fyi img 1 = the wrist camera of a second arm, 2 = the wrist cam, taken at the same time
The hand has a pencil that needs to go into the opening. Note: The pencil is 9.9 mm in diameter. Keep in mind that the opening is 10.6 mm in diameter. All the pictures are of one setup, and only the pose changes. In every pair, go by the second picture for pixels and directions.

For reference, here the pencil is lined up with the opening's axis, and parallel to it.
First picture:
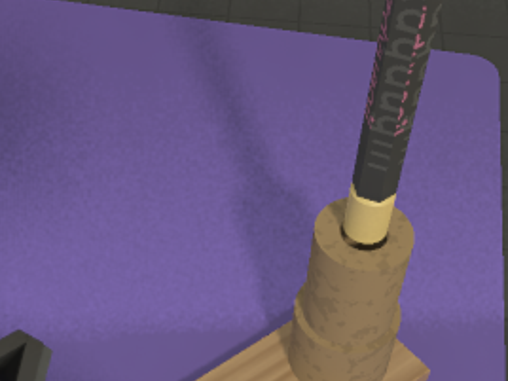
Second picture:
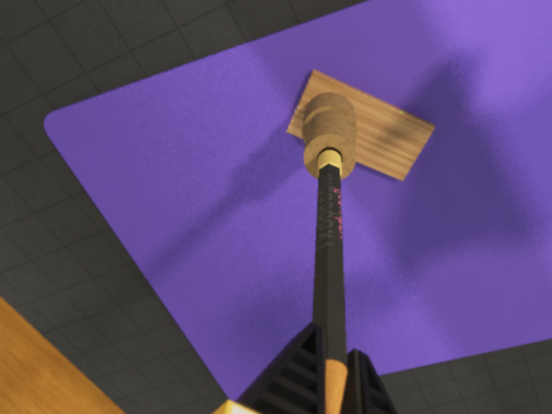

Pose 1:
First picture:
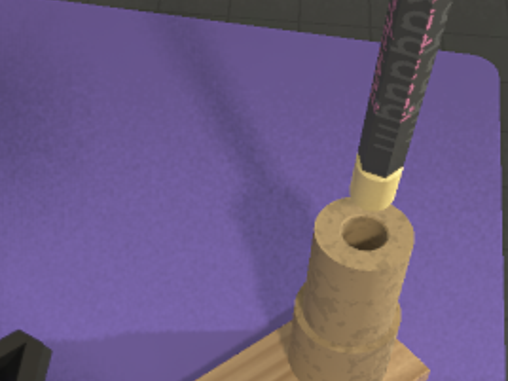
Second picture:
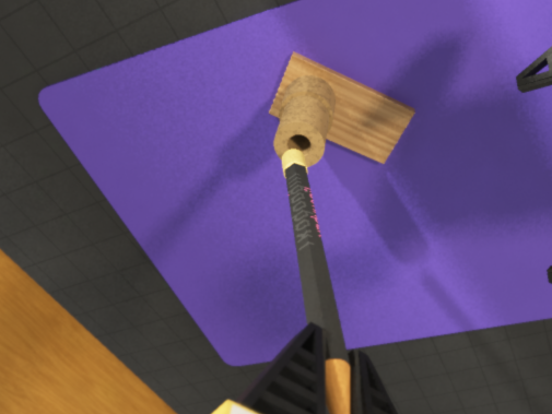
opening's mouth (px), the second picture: [299, 145]
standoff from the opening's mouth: 11 mm

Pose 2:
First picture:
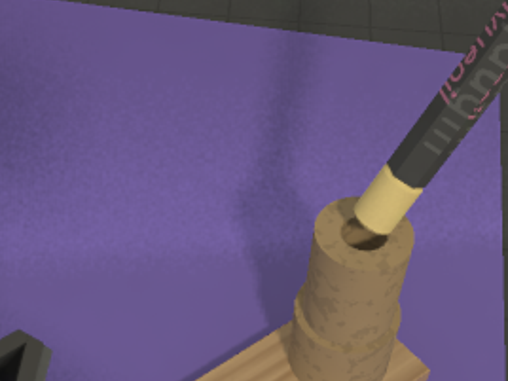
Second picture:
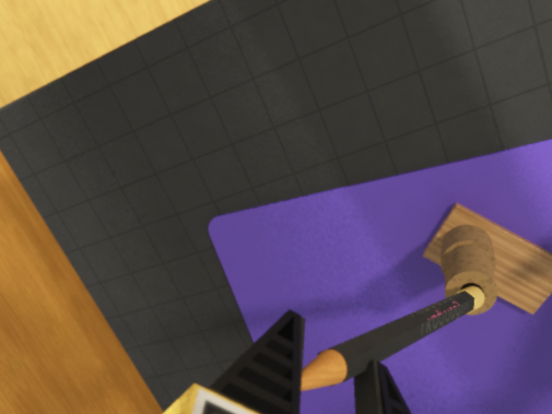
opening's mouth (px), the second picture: [470, 293]
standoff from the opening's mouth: 5 mm

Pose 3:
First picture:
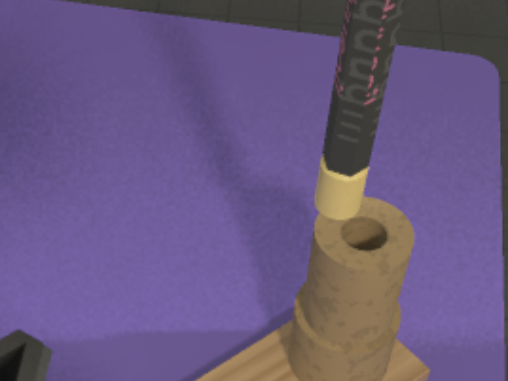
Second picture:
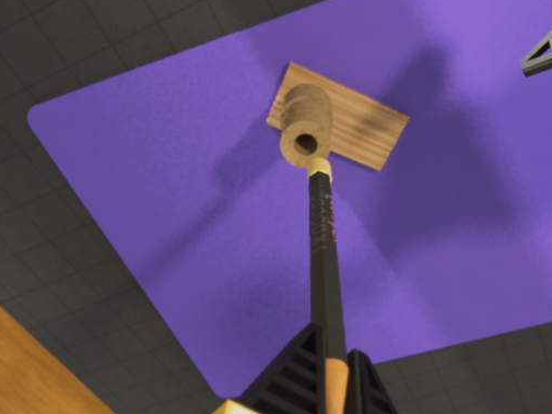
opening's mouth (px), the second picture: [305, 145]
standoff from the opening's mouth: 11 mm
